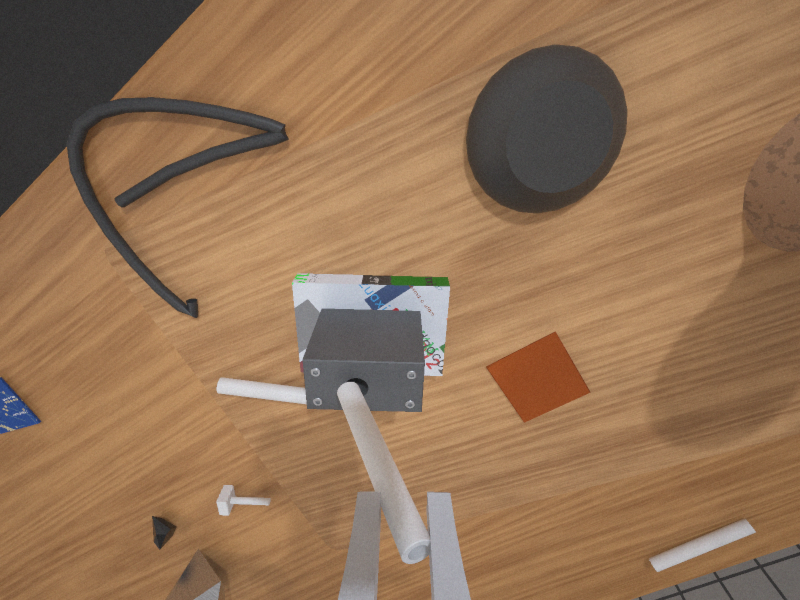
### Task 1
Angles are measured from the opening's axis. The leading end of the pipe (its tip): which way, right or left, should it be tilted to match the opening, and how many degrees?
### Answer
Right, 21°

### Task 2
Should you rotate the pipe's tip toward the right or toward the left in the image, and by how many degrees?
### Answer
Toward the right, 21°

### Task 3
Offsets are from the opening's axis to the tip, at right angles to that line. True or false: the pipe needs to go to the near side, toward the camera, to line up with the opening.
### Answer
False

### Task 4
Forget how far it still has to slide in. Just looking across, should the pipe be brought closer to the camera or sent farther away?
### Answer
farther away

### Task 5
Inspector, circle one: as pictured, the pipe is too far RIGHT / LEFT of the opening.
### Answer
Left

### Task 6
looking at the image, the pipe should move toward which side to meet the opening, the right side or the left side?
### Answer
the right side

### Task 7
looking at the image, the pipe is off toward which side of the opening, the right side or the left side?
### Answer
the left side
